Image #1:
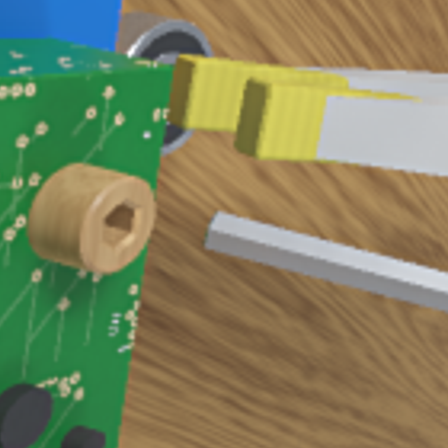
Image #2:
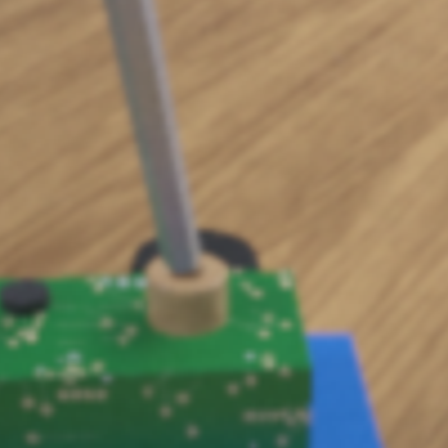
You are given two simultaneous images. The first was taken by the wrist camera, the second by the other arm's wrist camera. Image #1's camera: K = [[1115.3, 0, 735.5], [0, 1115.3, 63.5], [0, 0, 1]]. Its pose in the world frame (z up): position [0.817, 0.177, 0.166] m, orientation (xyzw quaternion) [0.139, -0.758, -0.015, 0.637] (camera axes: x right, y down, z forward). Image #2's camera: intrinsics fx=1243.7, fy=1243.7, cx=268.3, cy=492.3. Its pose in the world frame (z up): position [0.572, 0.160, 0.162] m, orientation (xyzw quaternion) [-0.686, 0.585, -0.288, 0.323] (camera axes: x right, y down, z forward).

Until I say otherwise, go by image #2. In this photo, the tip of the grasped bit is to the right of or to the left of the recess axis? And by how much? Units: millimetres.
left, 0.4 mm
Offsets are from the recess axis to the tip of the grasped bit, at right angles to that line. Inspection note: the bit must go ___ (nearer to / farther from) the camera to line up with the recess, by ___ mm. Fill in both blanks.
Farther from, 7.4 mm
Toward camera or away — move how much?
7.4 mm away from the camera.
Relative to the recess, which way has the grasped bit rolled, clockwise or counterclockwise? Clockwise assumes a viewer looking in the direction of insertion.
counterclockwise
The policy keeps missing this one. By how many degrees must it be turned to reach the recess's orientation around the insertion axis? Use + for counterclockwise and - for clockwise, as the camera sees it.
-9°
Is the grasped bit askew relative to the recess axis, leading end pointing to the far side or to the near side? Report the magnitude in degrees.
far side, 20 degrees
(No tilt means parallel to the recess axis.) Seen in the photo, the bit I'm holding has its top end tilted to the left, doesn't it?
Yes
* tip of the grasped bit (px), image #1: (210, 229)
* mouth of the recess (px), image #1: (122, 226)
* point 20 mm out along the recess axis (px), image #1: (291, 271)
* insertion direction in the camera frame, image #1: [-0.96, -0.20, 0.19]
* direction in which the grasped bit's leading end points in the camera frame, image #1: [-0.94, -0.30, -0.17]
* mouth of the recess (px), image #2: (186, 269)
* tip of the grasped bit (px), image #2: (182, 261)
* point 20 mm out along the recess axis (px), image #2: (182, 117)
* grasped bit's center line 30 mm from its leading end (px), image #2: (140, 59)
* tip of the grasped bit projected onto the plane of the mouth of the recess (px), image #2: (183, 299)
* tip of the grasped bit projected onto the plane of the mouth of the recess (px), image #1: (170, 219)
